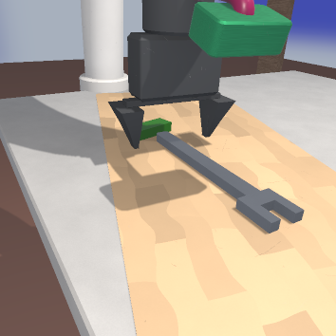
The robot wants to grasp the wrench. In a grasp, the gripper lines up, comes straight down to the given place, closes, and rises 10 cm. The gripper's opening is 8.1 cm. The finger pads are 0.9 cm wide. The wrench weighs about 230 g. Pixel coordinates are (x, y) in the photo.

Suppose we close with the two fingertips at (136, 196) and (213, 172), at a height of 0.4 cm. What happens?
A finger hits the wrench on the way in.
